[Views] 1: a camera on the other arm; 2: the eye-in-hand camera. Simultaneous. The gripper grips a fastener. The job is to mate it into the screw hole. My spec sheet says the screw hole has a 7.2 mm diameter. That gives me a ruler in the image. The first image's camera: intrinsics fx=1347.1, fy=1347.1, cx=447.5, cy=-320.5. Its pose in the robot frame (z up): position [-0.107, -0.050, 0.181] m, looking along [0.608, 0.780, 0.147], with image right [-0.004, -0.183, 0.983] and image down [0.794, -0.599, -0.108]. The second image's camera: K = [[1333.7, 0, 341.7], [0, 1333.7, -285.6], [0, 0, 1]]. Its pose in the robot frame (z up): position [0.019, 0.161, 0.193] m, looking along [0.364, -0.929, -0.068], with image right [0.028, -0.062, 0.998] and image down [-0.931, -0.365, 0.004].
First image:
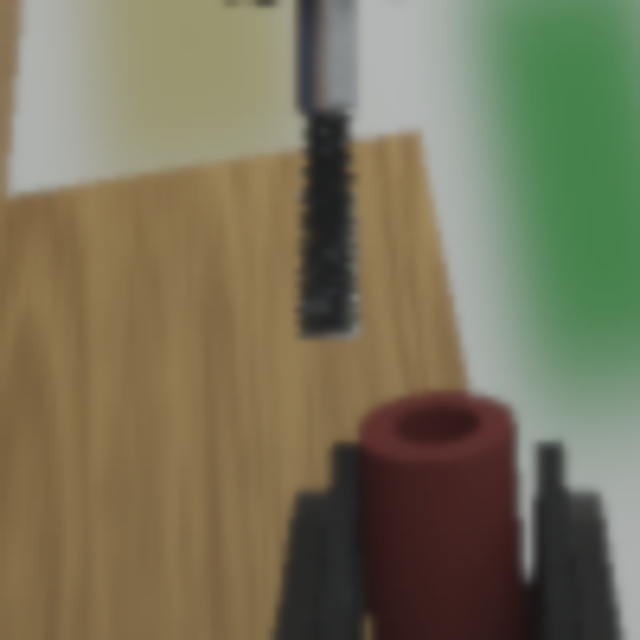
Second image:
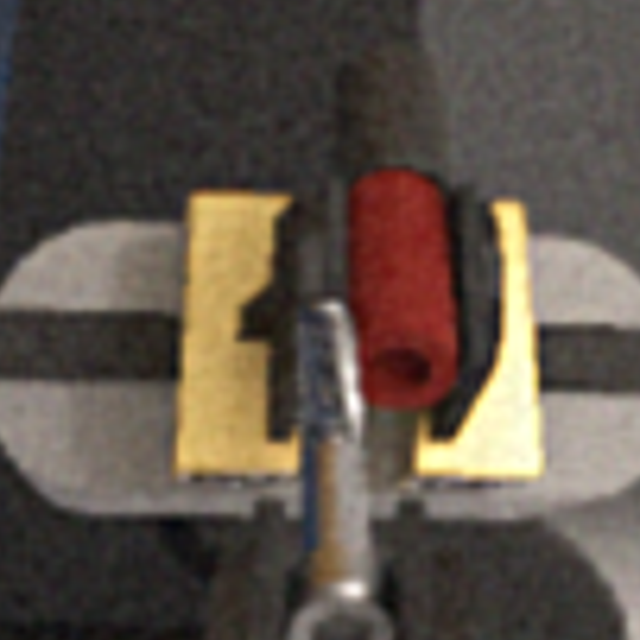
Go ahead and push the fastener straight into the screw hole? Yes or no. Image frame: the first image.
No. Swing the fastener's rear end 3° to the left and 12° nearer to the camera, pivoting on its tip. Shift the fastener 9 mm to the right and 11 mm nearer to the camera. Then slide it straight in.
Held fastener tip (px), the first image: (328, 335)
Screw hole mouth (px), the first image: (436, 424)
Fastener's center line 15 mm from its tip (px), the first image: (327, 154)
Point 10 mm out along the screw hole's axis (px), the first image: (428, 293)
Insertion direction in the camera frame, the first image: [0.06, 0.99, -0.11]
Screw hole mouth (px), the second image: (399, 370)
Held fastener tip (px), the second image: (324, 326)
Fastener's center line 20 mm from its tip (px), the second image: (332, 477)
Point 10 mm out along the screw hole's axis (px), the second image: (403, 454)
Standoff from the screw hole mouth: 4 mm
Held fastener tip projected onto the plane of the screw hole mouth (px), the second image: (324, 297)
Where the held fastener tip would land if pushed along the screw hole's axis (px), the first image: (330, 380)

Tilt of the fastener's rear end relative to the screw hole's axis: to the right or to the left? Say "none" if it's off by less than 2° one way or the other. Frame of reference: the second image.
Right

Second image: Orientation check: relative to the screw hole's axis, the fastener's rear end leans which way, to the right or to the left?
Right
